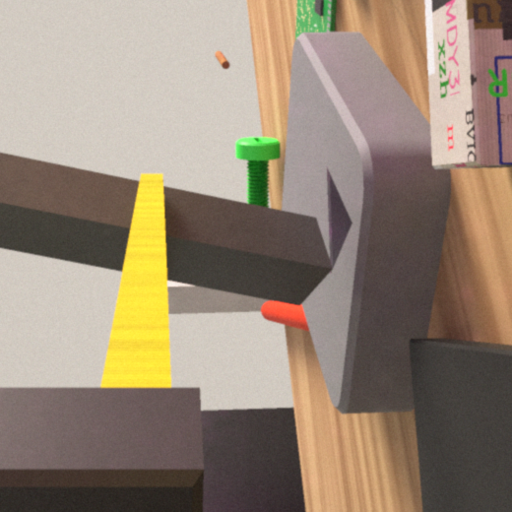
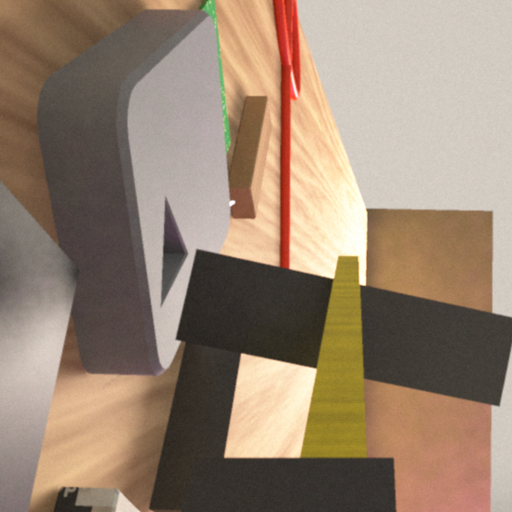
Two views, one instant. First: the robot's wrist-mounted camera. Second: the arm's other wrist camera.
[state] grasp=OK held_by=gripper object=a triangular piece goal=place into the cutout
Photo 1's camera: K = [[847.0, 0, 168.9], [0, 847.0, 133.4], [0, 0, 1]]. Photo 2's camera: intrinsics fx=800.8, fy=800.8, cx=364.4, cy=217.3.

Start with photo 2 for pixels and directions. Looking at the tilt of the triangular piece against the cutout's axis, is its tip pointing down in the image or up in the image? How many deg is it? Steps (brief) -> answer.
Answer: Tip at [188, 293]
50 mm back along its center line: [413, 340]
If it were straight, that would be at [421, 298]
The difference has a component of 43.9 px down in the image
At about 4.64 px/mm, that's 43.9 / 4.64 = 9.5 mm
Its back end leans asin(9.5 / 50) = 11° that way, so its tip points up in the image
Answer: Up, 11 degrees

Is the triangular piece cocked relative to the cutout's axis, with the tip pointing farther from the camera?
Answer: No

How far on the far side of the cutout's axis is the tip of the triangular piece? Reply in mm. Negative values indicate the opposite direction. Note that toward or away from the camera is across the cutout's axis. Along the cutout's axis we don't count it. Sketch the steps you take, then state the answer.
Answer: Photo 2: tip at [188, 293], cutout at [172, 252]
Photo 1: tip at [315, 263], cutout at [335, 220]
Let g be the gap along the axis, d the offset away from photo 2's camera, and s the offset downward in photo 2
s ≈ 9.1 mm
In photo 2 it looks 3.8 mm out along the axis: 0.96 g + 0.27 d - 0.01 s = 3.8
In photo 1 it looks 8.9 mm across the axis (down is positive): -0.88 d - 0.47 s = 8.9
Solving: g = 8.3 mm, d = -15.0 mm
Answer: -15.0
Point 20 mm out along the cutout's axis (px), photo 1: [248, 222]
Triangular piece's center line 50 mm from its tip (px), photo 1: [81, 217]
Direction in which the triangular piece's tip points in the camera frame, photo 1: [0.97, 0.21, 0.11]
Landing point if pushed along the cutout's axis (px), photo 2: [151, 292]
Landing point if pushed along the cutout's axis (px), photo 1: [354, 262]
